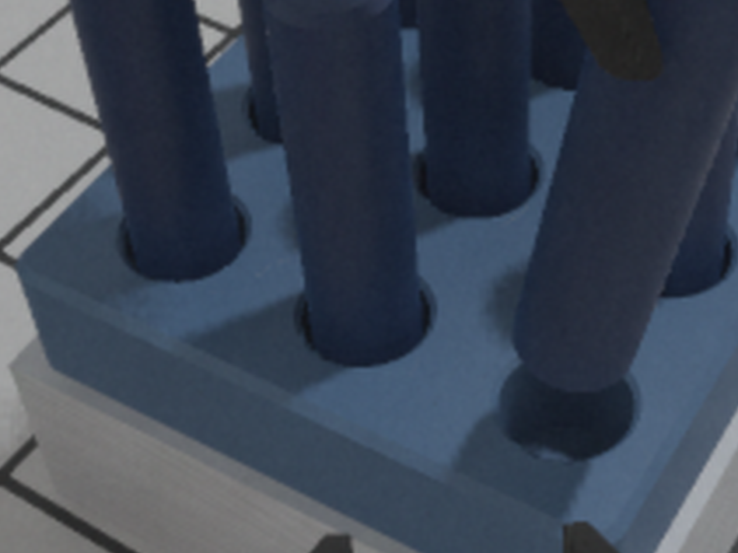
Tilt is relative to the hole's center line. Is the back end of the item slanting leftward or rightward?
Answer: It slants rightward.

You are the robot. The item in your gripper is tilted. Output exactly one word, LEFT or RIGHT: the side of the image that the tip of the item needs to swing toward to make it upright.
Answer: RIGHT

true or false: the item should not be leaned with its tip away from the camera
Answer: true

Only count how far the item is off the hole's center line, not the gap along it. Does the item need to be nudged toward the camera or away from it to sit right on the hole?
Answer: Away from it

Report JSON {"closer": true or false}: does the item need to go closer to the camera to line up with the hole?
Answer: {"closer": false}
